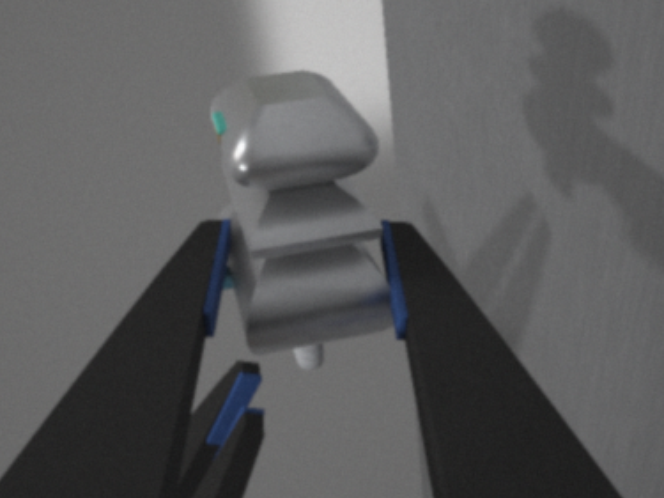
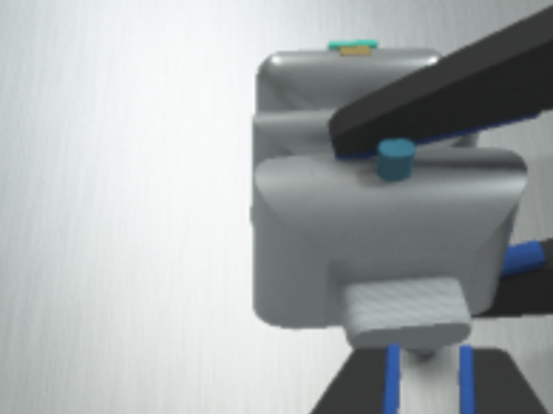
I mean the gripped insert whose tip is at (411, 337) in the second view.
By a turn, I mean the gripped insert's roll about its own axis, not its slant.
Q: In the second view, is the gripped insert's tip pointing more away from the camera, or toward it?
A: Toward

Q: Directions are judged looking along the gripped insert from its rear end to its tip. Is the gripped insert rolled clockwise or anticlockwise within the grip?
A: Anticlockwise
